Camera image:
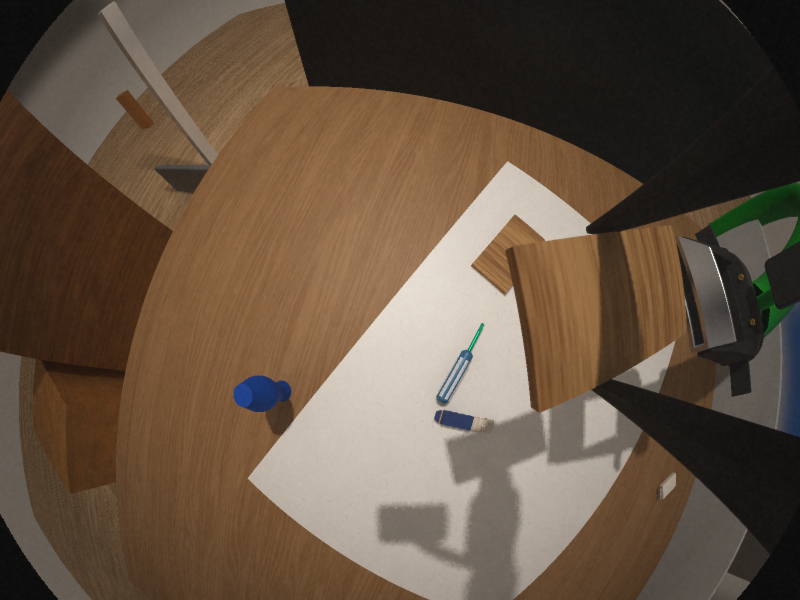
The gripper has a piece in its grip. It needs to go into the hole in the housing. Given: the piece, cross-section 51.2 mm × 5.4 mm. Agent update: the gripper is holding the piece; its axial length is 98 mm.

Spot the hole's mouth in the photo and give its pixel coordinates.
(687, 292)
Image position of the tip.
(678, 279)
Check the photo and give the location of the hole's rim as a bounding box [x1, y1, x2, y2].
[668, 242, 703, 346]
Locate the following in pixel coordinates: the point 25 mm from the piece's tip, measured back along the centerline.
(655, 288)
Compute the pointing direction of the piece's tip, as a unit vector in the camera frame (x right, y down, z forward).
[0.97, -0.21, 0.07]
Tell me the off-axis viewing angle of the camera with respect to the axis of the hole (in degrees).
31°
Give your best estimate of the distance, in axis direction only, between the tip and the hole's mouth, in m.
0.0063 m
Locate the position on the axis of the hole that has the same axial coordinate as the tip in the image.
(681, 292)
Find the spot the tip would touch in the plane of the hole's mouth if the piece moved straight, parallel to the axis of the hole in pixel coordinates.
(684, 280)
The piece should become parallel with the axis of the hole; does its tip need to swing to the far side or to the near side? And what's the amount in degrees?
near side, 7°
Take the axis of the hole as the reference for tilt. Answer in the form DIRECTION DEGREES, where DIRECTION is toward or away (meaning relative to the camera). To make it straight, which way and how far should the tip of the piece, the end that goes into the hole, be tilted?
toward 7
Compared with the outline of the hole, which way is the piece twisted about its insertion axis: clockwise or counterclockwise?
It's twisted clockwise.
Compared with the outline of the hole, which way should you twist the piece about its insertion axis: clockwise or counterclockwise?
Twist it counterclockwise.
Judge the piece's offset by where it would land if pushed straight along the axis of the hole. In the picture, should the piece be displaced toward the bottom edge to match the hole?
Yes
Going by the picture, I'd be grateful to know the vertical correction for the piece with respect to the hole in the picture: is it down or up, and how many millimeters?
Down, 5.7 mm
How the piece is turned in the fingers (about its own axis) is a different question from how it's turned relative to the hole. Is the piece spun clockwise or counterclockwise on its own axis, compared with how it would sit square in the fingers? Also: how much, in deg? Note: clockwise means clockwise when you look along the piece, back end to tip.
counterclockwise, 1°
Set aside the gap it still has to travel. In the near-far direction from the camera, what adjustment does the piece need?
Move it nearer the camera.
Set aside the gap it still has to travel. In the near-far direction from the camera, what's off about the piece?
It's too far from the camera.
